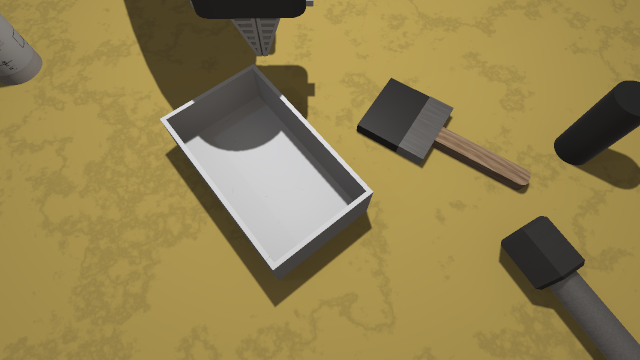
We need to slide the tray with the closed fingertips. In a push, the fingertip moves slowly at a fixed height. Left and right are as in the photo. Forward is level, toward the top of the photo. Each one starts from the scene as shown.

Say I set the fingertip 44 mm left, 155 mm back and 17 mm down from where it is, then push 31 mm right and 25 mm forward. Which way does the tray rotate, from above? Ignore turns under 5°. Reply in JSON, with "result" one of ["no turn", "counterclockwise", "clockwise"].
{"result": "no turn"}

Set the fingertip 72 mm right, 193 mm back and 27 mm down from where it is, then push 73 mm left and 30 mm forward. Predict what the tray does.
It slides, and turns clockwise by about 25° (seen from above).

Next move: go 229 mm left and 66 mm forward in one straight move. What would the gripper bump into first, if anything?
Nothing

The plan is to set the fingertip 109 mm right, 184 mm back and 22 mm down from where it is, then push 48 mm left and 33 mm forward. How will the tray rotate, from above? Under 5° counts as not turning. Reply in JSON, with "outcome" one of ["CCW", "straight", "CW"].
{"outcome": "straight"}

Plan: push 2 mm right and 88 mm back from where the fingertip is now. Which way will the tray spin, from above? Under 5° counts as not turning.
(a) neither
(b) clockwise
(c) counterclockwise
c

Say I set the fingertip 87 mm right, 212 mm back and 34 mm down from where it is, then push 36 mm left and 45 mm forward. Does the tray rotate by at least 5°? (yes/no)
no

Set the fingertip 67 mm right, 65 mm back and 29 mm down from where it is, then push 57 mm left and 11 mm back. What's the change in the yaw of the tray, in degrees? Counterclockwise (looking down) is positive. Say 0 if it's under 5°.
23

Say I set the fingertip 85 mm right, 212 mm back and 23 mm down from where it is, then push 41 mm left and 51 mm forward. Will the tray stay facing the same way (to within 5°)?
Yes.

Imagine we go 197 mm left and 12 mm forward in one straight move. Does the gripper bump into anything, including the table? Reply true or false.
false

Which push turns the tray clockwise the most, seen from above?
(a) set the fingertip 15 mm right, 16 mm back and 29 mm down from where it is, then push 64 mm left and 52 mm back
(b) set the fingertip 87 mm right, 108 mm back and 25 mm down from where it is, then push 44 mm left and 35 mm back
(b)
